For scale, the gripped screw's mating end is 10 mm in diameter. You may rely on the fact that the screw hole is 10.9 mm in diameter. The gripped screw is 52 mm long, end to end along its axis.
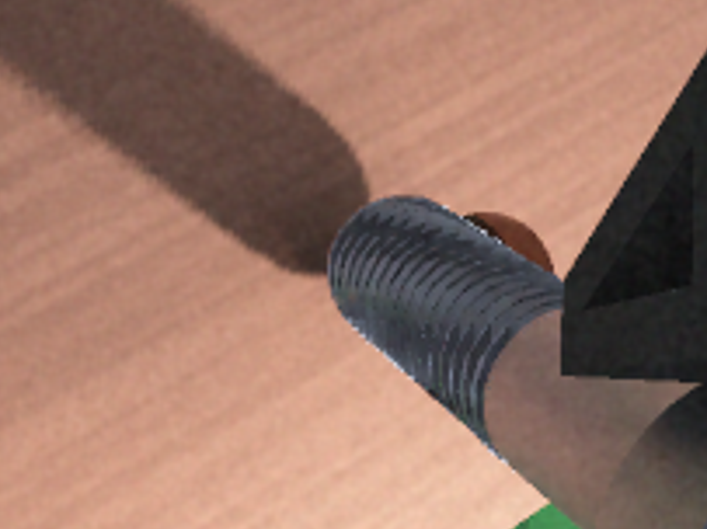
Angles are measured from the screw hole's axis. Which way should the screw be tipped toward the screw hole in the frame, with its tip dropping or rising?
dropping

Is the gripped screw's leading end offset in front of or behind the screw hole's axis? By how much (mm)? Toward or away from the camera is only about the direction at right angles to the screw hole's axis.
8.8 mm in front

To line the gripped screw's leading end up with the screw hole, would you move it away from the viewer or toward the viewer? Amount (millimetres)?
8.8 mm away

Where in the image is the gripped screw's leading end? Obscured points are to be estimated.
(397, 266)

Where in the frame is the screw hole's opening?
(487, 288)

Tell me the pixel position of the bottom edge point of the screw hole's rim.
(476, 363)

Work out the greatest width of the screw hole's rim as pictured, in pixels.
152

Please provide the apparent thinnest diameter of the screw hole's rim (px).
140

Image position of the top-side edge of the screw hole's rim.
(498, 212)

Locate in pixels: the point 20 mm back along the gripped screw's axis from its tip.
(522, 359)

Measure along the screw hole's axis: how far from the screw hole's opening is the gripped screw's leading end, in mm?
5.1 mm

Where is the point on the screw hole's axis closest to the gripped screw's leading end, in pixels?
(518, 293)

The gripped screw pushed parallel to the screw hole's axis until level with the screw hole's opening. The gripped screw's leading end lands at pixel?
(370, 262)

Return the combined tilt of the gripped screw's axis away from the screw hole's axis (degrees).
11.7
